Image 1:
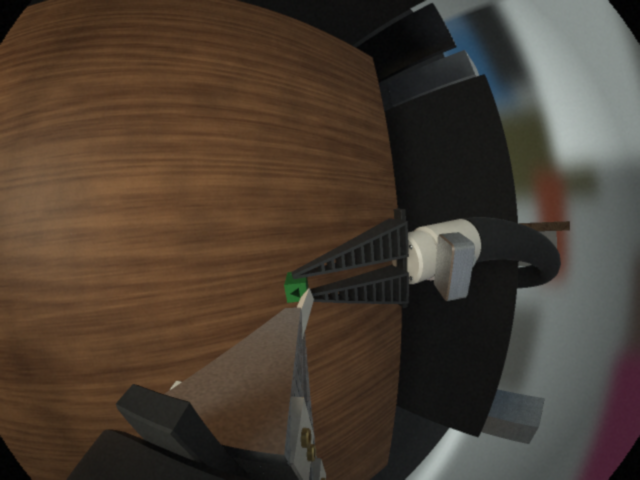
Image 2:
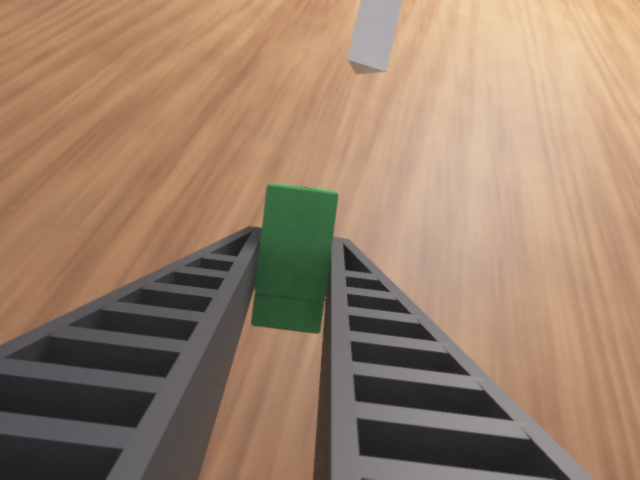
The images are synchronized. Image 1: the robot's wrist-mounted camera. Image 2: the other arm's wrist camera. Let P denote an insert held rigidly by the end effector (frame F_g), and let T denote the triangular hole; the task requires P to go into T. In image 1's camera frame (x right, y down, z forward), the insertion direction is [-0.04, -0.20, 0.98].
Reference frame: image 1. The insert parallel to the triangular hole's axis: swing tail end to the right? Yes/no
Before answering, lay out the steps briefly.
Tip at [308, 294]
20 mm back along its center line: [304, 305]
If it were straight, that would be at [308, 307]
The difference has a component of 4.0 px to the left
At about 1.58 px/mm, that's 4.0 / 1.58 = 2.5 mm
Its tail end leans asin(2.5 / 20) = 7° that way, so its tip points to the right
=> yes
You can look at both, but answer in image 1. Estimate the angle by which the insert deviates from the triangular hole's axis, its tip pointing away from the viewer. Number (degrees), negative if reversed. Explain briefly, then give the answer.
If it were straight, the insert would be seen about 25° from end-on
It's seen about 22° from end-on
Its tail end leans 25 - 22 = 3° toward the viewer, so its tip points away from the viewer
=> 3
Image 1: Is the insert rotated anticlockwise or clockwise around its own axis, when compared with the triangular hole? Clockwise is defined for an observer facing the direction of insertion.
anticlockwise
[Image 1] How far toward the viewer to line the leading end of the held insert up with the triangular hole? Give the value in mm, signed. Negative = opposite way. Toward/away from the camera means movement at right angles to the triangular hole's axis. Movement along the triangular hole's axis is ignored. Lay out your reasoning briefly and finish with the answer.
Image 1: tip at [308, 294], triangular hole at [296, 293]
Image 2: tip at [363, 68], triangular hole at [304, 187]
Let g be the gap along the axis, d the offset away from image 1's camera, and s the offset to the right in image 1
s ≈ 9.2 mm
In image 1 it looks 0.1 mm out along the axis: 0.42 g + 0.91 d - 0.05 s = 0.1
In image 2 it looks 27.4 mm out along the axis: 1.0 g + 0.01 d - 0.03 s = 27.4
Solving: g = 27.8 mm, d = -12.2 mm
=> -12.2
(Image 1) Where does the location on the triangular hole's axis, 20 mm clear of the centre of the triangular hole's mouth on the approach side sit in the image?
[295, 303]
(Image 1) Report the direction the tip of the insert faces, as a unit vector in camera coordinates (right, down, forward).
[0.08, -0.12, 0.99]
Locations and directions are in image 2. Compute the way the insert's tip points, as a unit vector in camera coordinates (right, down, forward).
[-0.21, 0.98, 0.01]
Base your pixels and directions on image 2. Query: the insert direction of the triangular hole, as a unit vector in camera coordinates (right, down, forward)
[-0.13, 0.98, 0.13]
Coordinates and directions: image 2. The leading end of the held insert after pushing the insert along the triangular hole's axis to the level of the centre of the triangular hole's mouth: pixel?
[346, 194]
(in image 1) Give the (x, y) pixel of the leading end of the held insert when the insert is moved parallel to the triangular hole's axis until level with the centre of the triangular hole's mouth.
[308, 280]
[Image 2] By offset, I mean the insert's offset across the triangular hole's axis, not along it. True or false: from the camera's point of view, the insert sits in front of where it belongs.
True
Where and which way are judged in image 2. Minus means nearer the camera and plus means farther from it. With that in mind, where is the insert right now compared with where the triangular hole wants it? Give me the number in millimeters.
-11.5 mm
